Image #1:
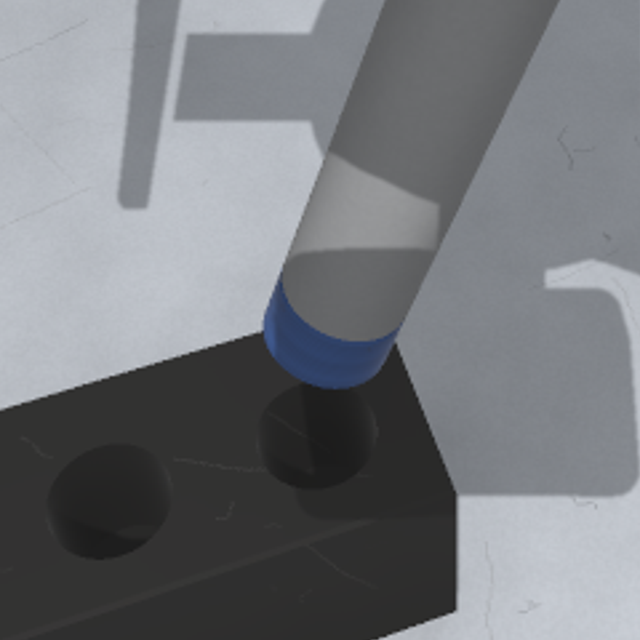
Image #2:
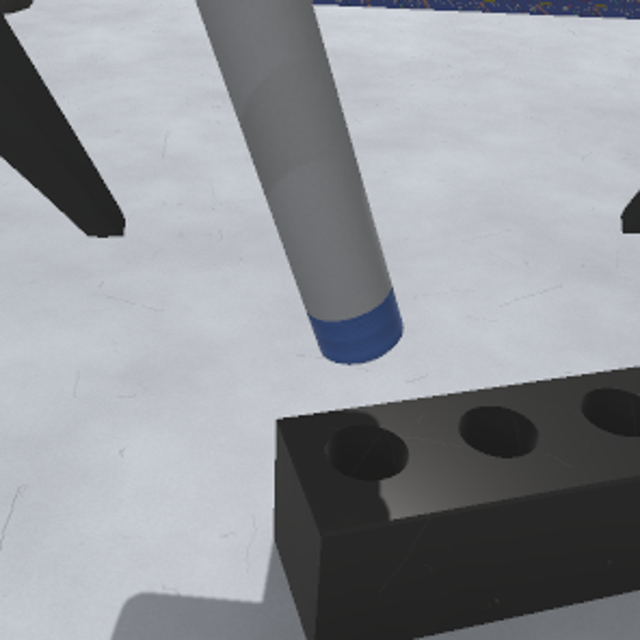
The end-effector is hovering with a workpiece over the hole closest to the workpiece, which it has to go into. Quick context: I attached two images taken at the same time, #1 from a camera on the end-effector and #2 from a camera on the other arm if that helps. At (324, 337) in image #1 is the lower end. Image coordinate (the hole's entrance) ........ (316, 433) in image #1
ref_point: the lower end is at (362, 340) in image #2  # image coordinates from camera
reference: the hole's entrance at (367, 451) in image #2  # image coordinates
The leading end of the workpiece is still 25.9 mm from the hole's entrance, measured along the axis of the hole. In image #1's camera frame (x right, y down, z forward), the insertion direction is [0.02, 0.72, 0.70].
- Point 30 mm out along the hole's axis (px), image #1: (299, 307)
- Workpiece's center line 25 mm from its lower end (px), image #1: (379, 211)
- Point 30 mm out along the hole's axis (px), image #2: (379, 328)
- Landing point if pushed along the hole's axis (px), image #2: (353, 445)
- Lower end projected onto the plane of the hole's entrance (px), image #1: (336, 444)

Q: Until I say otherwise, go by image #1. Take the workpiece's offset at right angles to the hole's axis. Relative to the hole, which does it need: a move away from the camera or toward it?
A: away

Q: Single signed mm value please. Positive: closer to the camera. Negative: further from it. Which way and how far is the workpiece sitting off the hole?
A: 2.2

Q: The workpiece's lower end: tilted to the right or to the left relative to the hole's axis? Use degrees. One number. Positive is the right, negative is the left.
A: -19

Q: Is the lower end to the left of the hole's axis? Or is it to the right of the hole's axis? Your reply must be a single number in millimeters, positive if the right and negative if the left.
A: 2.6

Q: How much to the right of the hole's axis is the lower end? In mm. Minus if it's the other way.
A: 2.6

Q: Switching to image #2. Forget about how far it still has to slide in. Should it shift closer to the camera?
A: Yes

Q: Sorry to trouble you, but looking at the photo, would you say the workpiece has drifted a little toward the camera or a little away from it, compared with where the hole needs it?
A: away
